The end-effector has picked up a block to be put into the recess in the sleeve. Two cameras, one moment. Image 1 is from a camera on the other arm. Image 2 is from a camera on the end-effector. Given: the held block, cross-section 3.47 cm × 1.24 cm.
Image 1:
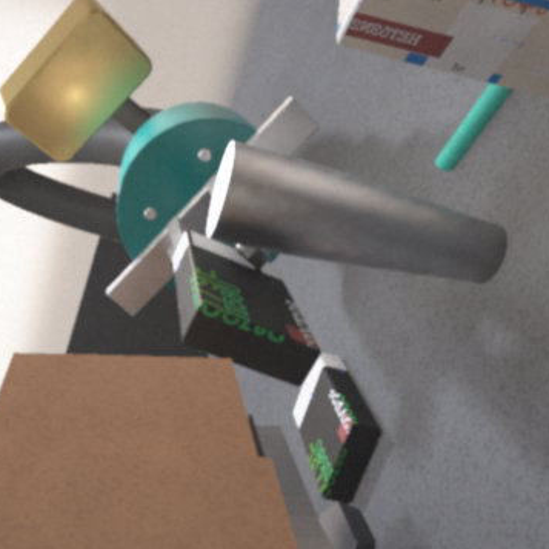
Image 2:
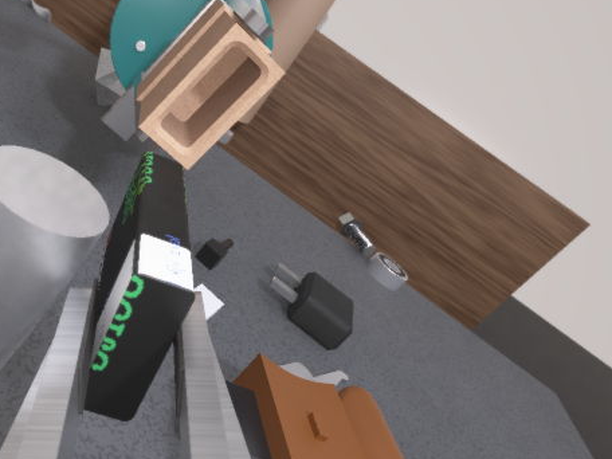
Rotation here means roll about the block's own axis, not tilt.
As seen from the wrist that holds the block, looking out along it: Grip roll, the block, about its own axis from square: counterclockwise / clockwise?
clockwise

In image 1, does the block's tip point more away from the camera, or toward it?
toward

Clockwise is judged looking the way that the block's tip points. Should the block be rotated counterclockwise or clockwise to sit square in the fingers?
counterclockwise

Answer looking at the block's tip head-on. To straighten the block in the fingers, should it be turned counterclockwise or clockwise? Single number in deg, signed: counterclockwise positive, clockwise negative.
-19.7

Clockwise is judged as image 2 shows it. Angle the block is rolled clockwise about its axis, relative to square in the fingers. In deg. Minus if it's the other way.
+19.7
